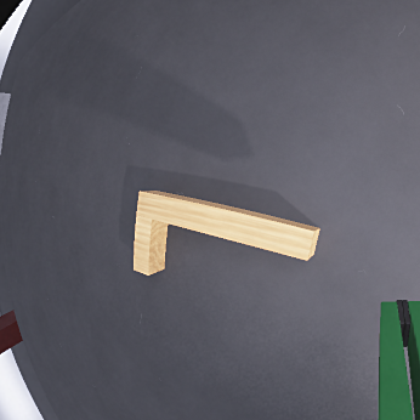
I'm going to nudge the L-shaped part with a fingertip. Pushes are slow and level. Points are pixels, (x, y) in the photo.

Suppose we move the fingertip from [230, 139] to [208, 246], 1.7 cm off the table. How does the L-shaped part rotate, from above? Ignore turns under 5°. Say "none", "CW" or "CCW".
CW
